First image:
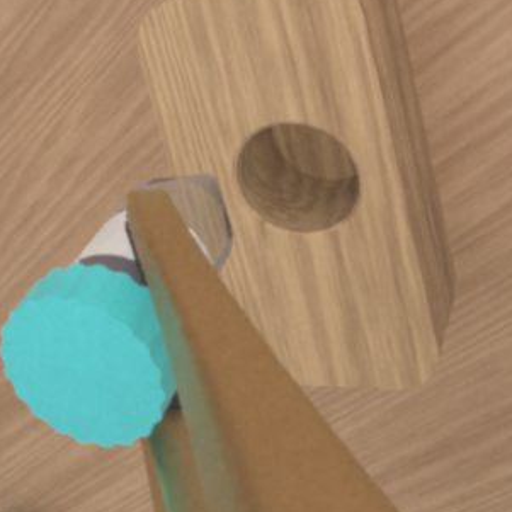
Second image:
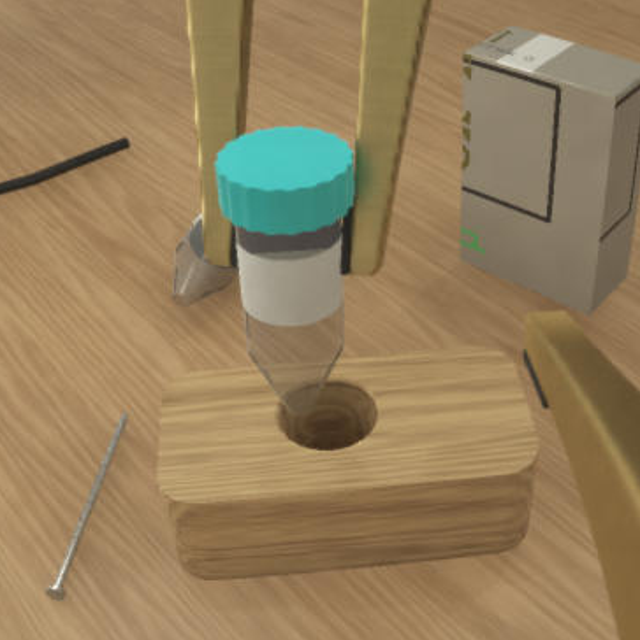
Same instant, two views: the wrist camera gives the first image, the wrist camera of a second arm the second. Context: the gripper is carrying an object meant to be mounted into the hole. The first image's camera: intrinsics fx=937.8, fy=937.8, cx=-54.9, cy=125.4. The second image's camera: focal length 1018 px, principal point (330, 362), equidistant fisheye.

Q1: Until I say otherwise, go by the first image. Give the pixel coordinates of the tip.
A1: (205, 184)

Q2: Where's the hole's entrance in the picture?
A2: (294, 180)

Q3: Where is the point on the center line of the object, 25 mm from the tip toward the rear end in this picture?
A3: (162, 247)

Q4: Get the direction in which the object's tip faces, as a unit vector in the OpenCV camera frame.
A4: [0.51, -0.38, 0.77]

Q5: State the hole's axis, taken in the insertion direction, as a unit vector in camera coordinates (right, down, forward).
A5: [0.54, -0.36, 0.76]

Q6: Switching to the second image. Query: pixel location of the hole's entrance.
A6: (328, 412)

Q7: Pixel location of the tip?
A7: (299, 408)

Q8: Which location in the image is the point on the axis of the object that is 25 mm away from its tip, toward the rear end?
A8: (293, 316)

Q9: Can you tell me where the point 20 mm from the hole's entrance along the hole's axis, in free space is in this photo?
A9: (323, 348)

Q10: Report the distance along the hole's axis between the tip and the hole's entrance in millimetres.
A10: 14 mm

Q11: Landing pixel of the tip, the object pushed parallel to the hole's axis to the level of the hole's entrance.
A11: (304, 451)

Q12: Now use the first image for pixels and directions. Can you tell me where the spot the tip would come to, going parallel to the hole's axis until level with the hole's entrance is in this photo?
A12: (227, 157)

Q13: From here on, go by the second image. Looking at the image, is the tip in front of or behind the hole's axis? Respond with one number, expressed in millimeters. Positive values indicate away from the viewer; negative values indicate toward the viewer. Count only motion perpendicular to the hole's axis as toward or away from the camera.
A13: -12

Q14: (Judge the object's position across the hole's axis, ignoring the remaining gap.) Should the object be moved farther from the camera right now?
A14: Yes

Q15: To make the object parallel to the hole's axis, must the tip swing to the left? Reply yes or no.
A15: No

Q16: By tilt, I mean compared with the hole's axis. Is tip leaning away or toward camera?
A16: toward

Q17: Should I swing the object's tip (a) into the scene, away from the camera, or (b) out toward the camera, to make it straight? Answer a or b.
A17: a

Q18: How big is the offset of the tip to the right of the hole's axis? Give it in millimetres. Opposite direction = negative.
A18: -6

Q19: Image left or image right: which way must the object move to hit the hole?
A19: Image right

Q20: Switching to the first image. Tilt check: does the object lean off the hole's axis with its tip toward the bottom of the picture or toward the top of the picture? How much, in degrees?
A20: 1° up

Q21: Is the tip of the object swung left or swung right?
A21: It's swung left.

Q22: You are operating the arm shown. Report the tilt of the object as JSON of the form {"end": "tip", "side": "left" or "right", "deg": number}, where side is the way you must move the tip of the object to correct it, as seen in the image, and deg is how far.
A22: {"end": "tip", "side": "right", "deg": 2}
